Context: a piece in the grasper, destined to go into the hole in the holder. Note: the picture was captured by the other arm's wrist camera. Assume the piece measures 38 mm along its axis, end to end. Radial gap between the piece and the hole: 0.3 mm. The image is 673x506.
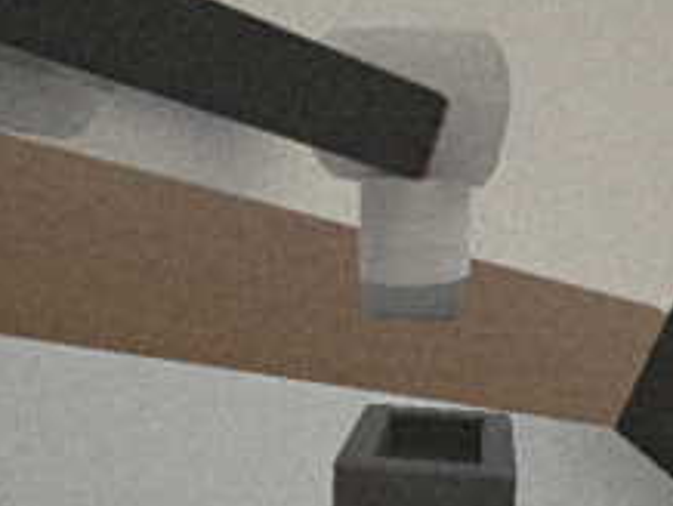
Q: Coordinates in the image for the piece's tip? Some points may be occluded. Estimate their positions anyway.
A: (415, 310)

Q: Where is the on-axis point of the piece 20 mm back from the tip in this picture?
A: (417, 181)

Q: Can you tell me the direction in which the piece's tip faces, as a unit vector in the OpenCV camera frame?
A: [-0.02, 0.97, 0.24]

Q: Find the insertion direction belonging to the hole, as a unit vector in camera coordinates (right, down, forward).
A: [-0.05, 0.97, 0.25]

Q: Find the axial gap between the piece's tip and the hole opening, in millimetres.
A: 16.6 mm

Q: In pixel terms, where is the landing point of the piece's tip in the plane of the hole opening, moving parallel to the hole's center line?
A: (410, 410)

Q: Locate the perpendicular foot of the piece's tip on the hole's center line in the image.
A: (438, 325)

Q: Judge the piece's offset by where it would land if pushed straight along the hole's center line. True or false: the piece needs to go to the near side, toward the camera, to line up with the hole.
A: True

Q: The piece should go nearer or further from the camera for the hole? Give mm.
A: Nearer, 13.7 mm.

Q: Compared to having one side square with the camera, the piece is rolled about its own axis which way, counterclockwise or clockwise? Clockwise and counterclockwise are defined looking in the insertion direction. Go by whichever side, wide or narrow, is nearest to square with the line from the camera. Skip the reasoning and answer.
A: Clockwise

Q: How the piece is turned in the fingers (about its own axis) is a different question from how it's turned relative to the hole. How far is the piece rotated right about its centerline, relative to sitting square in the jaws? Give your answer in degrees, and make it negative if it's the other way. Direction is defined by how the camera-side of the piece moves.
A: 0.0

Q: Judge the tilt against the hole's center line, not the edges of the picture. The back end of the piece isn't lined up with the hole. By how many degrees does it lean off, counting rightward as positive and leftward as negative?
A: -1.8°

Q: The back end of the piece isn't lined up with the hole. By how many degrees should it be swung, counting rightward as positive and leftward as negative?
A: +1.8°
